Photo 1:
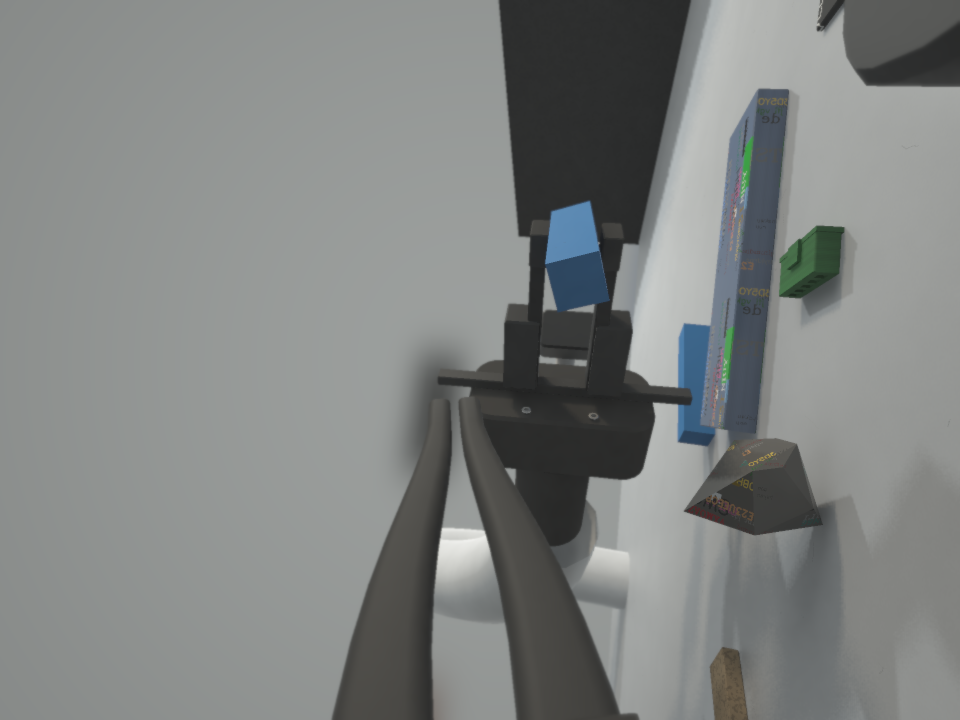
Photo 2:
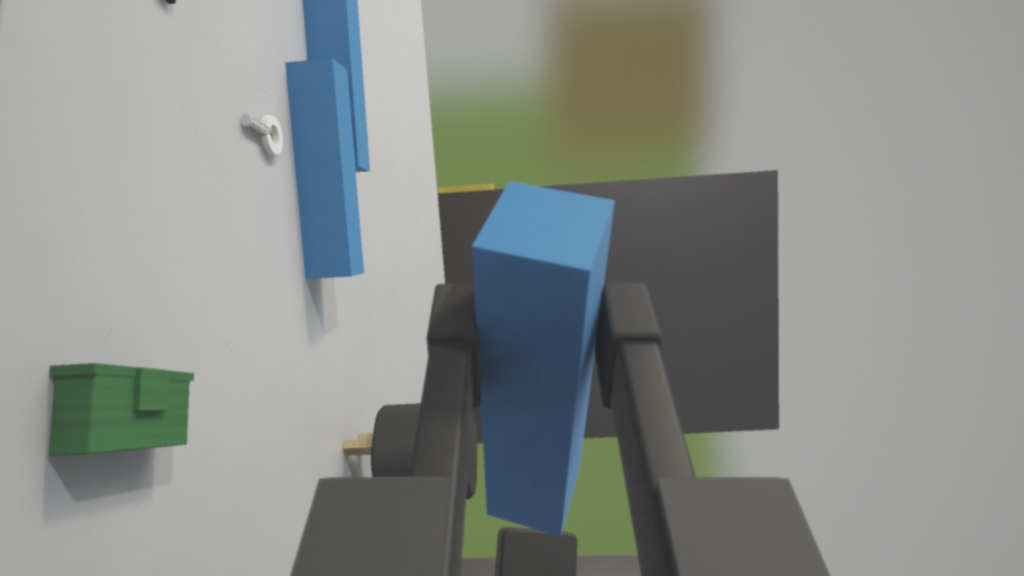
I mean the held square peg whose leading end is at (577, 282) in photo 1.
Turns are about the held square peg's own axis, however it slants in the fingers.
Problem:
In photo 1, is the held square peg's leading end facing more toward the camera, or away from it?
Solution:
Toward
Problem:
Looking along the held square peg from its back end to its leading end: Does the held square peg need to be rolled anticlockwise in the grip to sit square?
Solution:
Yes
